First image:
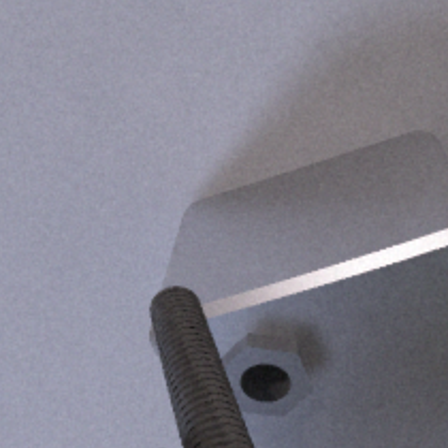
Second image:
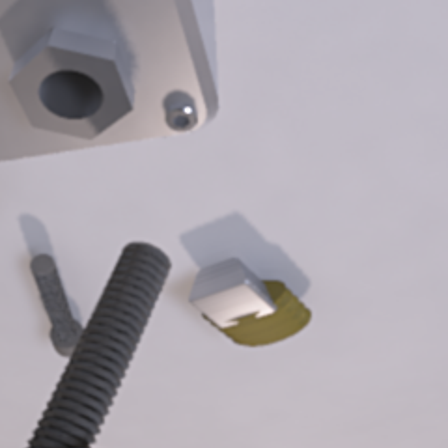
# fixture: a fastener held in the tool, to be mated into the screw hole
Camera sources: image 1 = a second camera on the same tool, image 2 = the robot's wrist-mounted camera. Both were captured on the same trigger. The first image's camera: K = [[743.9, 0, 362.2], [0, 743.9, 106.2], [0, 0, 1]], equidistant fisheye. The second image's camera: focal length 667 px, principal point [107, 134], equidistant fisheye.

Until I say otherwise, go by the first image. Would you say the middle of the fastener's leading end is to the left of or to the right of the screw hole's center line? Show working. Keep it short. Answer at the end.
Tip at [174, 307], screw hole at [265, 383]
Gap along the axis ≈ 9.4 mm
Pushed straight in, it lands at [182, 275]
Its miss has a component of 95.8 px to the left
Scale that way ≈ 6.02 px/mm
Offset = 95.8 / 6.02 = 15.9 mm
=> left
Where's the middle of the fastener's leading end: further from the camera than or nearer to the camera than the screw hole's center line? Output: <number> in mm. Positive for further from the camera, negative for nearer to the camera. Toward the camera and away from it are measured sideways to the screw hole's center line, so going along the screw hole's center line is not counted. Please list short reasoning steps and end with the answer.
The first image: tip at [174, 307], screw hole at [265, 383]
The second image: tip at [147, 257], screw hole at [70, 95]
Let g be the gap along the axis, d the offset away from the first image's camera, and s the offset to the right in the first image
s ≈ -15.9 mm
In the first image it looks -10.4 mm out along the axis: 0.64 g + 0.77 d + 0.07 s = -10.4
In the second image it looks 21.1 mm out along the axis: 0.67 g - 0.75 d = 21.1
Solving: g = 9.3 mm, d = -19.8 mm
=> -19.8
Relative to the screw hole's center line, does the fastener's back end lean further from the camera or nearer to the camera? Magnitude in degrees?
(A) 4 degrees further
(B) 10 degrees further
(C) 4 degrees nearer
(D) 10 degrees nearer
C
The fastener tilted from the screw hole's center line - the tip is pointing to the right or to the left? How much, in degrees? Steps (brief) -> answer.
Tip at [174, 307]
20 mm back along its center line: [199, 388]
If it were straight, that would be at [154, 393]
The difference has a component of 43.9 px to the right
At about 7.91 px/mm, that's 43.9 / 7.91 = 5.5 mm
Its back end leans asin(5.5 / 20) = 16° that way, so its tip points to the left
=> left, 16 degrees
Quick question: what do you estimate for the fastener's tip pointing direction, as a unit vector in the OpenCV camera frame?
[-0.36, -0.29, 0.89]
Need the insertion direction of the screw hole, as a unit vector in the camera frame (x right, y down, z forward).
[-0.08, -0.31, 0.95]
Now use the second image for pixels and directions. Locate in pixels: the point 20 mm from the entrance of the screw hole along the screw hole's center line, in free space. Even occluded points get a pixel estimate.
[46, 210]
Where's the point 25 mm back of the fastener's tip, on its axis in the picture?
[80, 402]
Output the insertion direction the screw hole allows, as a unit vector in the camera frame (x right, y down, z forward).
[0.10, -0.70, 0.71]
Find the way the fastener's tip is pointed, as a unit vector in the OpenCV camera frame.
[0.38, -0.65, 0.66]
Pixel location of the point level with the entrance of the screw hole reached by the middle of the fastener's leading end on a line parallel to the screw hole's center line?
[151, 208]
